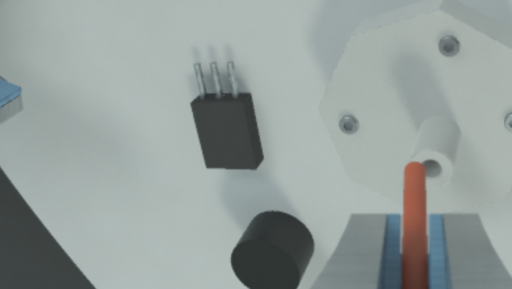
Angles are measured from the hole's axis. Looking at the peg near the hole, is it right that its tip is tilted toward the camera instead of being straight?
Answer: No

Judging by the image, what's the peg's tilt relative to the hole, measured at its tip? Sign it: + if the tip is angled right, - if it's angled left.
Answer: -9°

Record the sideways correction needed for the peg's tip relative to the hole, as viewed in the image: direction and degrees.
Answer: Right, 9°

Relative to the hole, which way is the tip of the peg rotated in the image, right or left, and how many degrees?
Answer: Left, 9 degrees

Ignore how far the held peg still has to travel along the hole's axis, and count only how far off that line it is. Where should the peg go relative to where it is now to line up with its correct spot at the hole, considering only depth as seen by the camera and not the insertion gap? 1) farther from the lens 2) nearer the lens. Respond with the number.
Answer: 1

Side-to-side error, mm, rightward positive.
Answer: -3 mm

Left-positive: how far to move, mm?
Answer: -3 mm

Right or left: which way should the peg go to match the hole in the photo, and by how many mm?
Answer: Right, 3 mm
